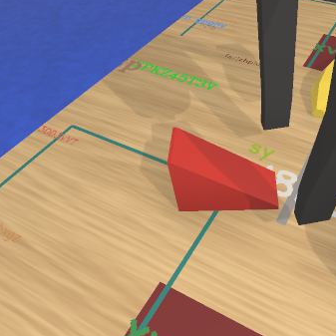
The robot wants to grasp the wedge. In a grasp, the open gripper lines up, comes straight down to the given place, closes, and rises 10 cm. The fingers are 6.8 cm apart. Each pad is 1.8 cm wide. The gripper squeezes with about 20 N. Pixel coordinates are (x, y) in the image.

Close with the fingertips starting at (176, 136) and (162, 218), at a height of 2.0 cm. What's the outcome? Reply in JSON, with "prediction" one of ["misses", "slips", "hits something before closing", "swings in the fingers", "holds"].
{"prediction": "holds"}
